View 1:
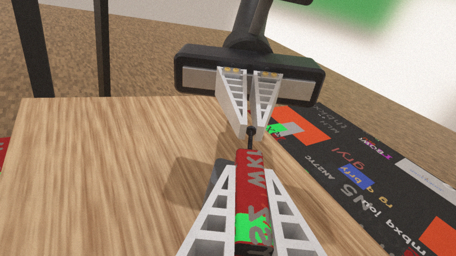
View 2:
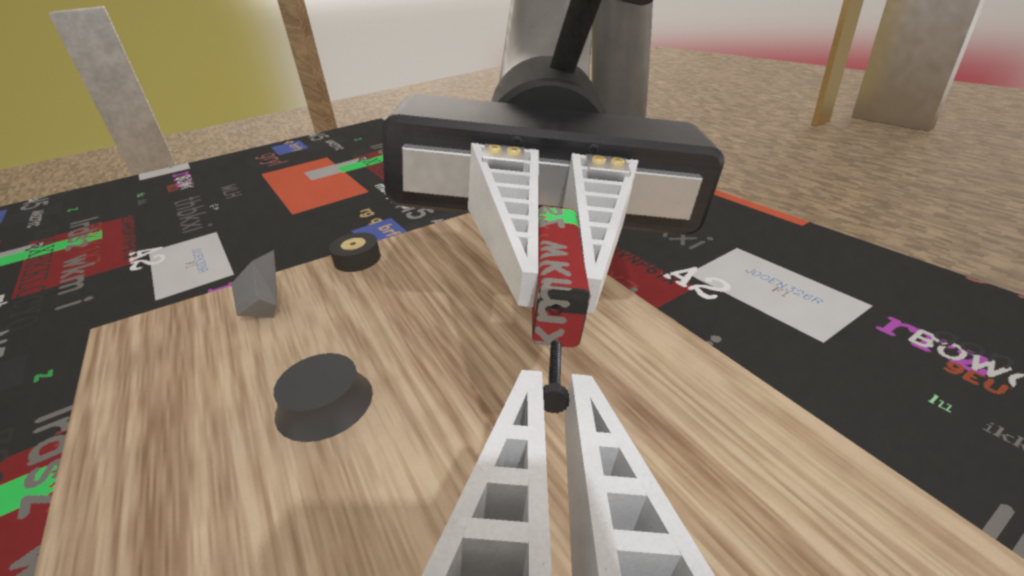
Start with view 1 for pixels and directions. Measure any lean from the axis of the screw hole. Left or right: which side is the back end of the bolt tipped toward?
Right
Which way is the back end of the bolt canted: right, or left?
It's canted right.
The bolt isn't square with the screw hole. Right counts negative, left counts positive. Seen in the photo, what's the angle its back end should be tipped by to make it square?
4.2°
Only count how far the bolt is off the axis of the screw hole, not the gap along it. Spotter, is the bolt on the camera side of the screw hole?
No
